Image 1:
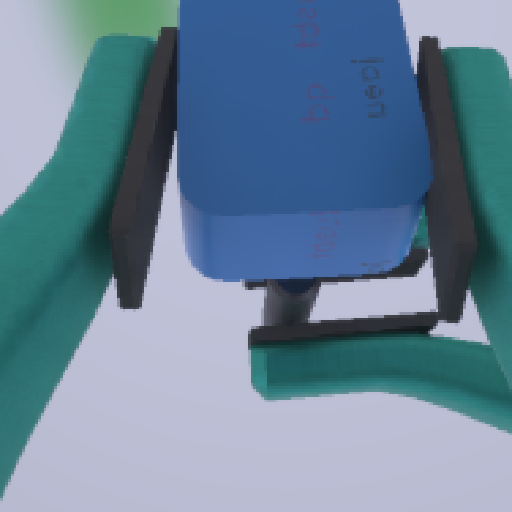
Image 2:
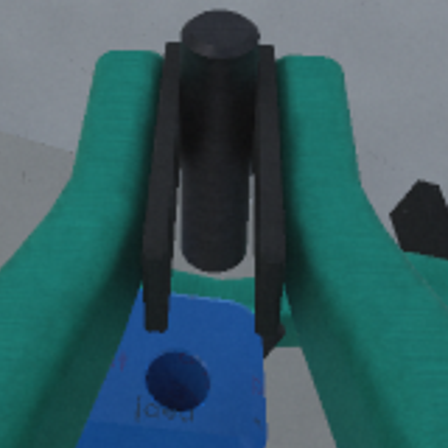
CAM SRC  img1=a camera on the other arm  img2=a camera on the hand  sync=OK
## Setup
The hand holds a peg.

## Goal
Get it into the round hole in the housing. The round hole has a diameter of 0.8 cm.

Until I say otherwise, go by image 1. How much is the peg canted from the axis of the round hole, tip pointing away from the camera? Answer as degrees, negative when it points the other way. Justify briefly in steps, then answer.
Tip at [296, 271]
30 mm back along its center line: [285, 319]
If it were straight, that would be at [287, 353]
The difference has a component of 32.7 px away from the camera
At about 6.38 px/mm, that's 32.7 / 6.38 = 5.1 mm
Its tail end leans asin(5.1 / 30) = 10° that way, so its tip points toward the camera
So: -10
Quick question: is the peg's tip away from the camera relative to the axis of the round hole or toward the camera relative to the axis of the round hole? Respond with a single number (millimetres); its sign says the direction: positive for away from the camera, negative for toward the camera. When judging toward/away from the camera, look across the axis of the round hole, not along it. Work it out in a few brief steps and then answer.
Image 1: tip at [296, 271], round hole at [318, 184]
Image 2: tip at [213, 250], round hole at [178, 379]
Let g be the gap along the axis, d the offset away from image 1's camera, and s the offset to the right in image 1
s ≈ -1.4 mm
In image 1 it looks 11.3 mm out along the axis: 0.49 g - 0.87 d - 0.01 s = 11.3
In image 2 it looks -0.3 mm across the axis (right is positive): -0.91 d + 0.42 s = -0.3
Solving: g = 22.5 mm, d = -0.3 mm
So: -0.3
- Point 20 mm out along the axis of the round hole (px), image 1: [307, 263]
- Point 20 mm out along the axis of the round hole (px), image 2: [209, 274]
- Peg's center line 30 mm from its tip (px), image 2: [220, 31]
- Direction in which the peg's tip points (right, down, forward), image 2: [-0.02, 0.83, 0.56]
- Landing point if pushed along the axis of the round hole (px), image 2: [179, 369]
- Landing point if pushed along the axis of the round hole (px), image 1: [305, 185]
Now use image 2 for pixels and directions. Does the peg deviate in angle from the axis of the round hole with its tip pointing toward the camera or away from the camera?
Away
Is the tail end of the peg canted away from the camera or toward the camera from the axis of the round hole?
Toward
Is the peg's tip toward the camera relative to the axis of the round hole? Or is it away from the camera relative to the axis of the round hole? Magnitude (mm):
Away, 1.4 mm
